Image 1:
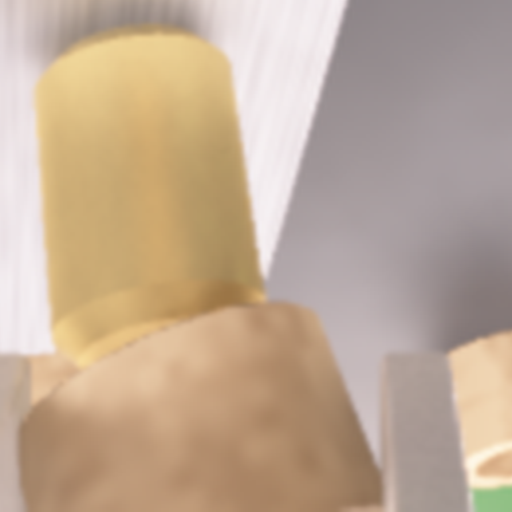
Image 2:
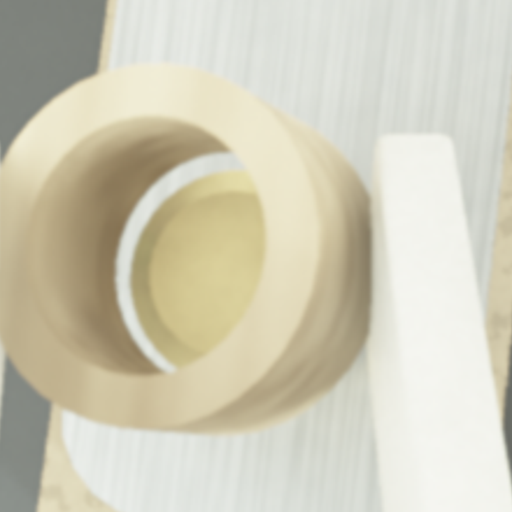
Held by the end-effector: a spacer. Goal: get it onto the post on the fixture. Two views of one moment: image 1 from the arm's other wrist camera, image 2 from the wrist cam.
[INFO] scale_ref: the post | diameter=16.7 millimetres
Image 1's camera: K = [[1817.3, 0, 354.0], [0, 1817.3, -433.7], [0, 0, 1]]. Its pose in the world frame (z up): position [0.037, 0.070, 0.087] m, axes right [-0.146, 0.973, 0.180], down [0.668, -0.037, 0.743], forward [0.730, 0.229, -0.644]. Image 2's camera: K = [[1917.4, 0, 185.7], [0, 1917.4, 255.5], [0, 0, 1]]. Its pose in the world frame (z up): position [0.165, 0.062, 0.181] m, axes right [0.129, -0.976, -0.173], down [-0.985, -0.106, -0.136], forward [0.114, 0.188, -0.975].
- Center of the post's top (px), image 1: [162, 349]
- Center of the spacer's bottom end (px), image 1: [169, 385]
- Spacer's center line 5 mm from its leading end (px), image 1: [190, 451]
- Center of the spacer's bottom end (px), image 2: [224, 269]
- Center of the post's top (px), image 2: [232, 274]
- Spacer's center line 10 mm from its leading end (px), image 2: [172, 253]
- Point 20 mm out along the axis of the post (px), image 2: [186, 235]
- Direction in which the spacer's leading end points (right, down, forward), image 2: [0.38, 0.12, 0.92]
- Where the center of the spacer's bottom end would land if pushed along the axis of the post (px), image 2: [230, 274]
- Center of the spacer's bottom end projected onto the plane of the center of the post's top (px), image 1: [164, 348]
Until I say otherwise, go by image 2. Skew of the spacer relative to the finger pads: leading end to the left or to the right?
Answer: Right
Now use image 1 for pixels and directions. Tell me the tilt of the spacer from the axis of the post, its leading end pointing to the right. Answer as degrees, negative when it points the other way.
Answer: -12
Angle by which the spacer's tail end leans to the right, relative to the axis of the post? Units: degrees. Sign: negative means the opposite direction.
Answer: +12
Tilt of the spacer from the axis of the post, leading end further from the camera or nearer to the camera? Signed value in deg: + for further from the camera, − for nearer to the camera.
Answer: +1
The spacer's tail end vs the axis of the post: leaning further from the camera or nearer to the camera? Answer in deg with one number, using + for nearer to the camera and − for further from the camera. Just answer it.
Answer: +1
